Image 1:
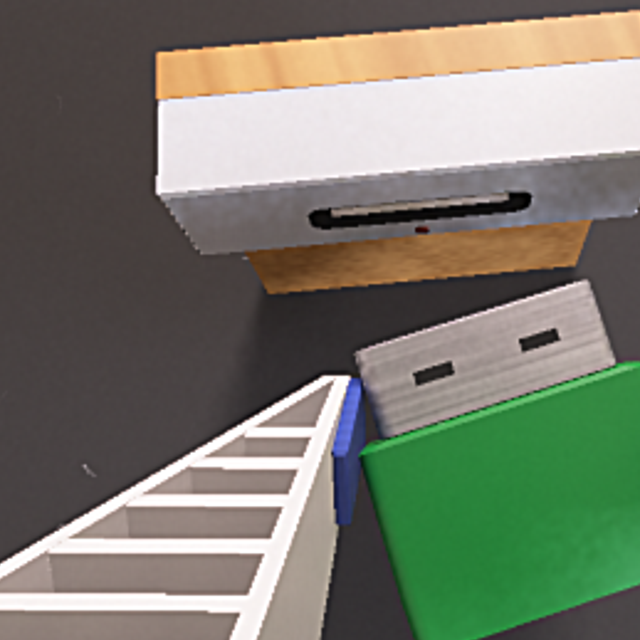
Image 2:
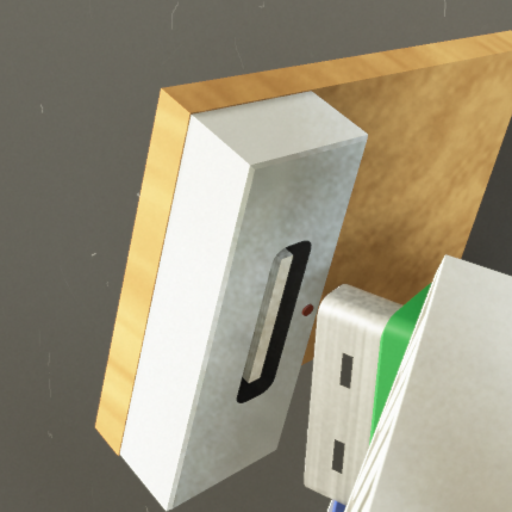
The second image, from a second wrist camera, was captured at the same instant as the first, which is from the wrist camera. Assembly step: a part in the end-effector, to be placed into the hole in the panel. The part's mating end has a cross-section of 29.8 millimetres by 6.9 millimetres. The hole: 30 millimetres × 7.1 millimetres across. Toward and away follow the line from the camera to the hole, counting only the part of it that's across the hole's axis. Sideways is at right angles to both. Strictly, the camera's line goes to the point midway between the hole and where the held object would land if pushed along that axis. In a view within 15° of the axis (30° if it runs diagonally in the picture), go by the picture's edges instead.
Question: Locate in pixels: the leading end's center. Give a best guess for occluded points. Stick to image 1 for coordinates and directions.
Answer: (471, 316)
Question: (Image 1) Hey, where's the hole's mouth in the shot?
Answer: (420, 210)
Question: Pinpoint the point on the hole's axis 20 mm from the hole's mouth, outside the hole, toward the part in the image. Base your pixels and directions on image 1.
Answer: (434, 354)
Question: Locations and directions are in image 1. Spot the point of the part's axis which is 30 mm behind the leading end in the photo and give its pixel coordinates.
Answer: (548, 559)
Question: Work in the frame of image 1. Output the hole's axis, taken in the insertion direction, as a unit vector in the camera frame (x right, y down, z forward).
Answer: [-0.09, -0.93, 0.37]
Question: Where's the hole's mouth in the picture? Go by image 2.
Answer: (273, 323)
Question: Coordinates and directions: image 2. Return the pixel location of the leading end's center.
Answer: (325, 386)
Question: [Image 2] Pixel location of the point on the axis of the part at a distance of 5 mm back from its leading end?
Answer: (356, 399)
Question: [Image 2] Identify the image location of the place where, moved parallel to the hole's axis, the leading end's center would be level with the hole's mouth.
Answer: (249, 311)
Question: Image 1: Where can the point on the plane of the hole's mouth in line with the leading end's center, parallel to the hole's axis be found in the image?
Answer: (457, 190)
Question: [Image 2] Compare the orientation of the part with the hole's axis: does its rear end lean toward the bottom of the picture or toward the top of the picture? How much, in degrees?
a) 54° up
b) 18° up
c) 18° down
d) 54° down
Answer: b
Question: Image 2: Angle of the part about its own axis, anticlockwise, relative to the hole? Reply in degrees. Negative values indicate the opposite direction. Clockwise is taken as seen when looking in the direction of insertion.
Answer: 0
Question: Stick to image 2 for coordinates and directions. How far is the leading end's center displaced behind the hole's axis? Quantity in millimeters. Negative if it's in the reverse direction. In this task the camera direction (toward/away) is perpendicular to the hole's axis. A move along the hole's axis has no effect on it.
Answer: -7
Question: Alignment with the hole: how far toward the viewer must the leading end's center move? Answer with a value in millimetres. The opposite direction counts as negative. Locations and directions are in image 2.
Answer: -7
